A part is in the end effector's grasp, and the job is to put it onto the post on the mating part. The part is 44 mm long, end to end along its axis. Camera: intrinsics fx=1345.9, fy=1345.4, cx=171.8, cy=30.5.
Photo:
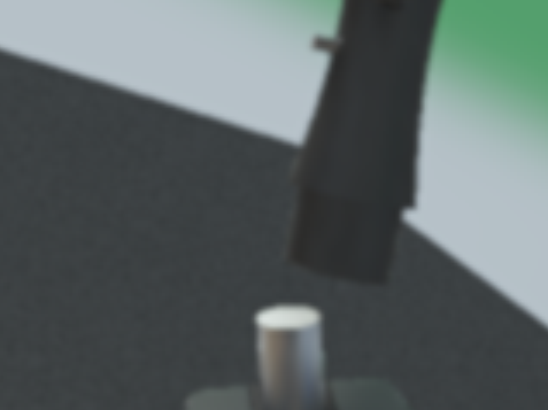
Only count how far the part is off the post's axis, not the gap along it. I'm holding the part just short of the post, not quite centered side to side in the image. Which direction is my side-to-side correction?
Leftward.

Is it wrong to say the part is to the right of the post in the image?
No

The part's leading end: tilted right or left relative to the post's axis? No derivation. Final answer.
Left

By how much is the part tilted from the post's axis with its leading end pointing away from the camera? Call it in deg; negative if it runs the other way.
-10

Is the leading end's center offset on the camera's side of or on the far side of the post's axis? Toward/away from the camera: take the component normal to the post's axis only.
Far side

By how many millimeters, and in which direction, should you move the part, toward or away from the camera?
8.7 mm toward the camera

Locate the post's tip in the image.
(288, 317)

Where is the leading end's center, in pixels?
(335, 272)

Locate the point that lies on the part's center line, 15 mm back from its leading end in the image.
(363, 136)

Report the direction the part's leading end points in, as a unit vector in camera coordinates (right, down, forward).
[-0.21, 0.98, -0.04]

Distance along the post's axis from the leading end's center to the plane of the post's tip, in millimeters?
1.9 mm

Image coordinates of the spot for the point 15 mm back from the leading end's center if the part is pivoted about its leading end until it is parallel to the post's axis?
(327, 136)

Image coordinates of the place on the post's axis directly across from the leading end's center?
(287, 299)

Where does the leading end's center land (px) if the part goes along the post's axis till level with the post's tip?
(336, 289)
